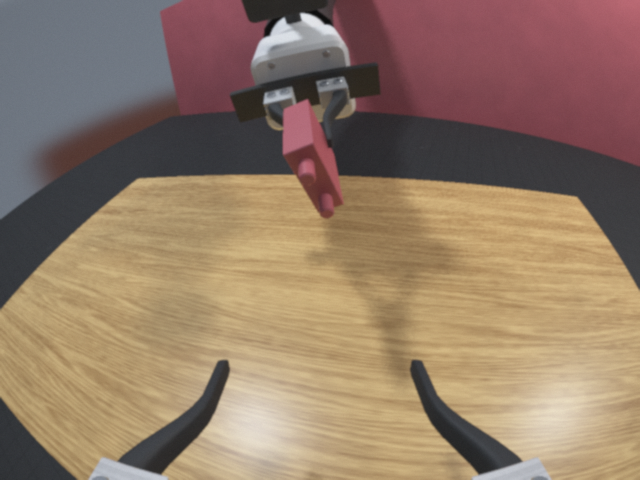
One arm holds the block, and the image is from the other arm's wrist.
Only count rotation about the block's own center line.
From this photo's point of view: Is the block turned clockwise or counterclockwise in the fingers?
Counterclockwise
